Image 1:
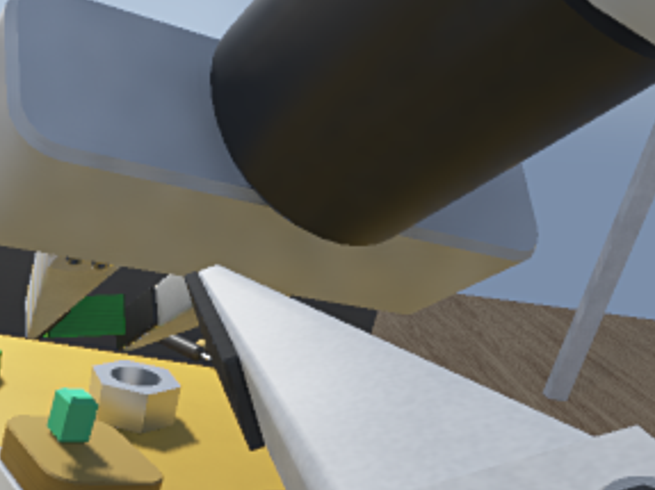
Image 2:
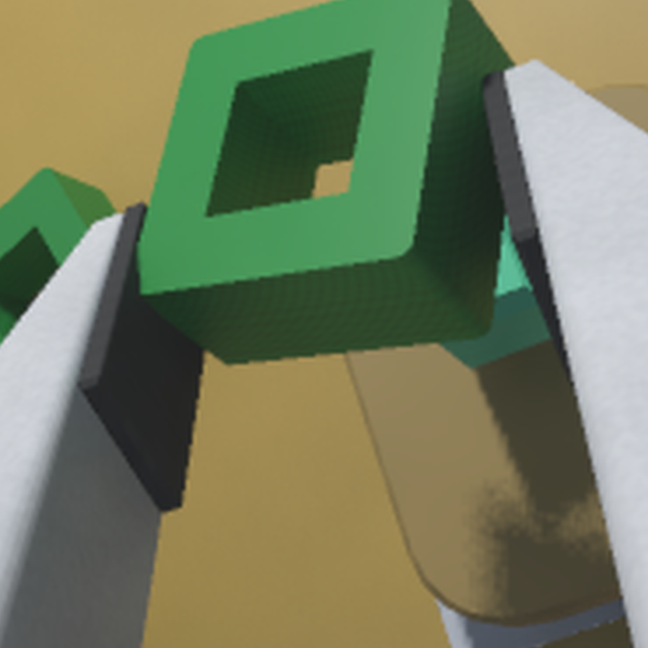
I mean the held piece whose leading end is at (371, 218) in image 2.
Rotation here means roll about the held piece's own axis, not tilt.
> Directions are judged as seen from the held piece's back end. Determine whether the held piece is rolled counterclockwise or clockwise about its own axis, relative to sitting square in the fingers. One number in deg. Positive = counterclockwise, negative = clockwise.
-19

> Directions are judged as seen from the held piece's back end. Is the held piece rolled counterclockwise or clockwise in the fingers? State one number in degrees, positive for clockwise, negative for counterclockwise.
19

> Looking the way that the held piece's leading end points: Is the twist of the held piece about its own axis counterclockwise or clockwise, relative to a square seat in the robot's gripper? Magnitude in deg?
clockwise, 19°
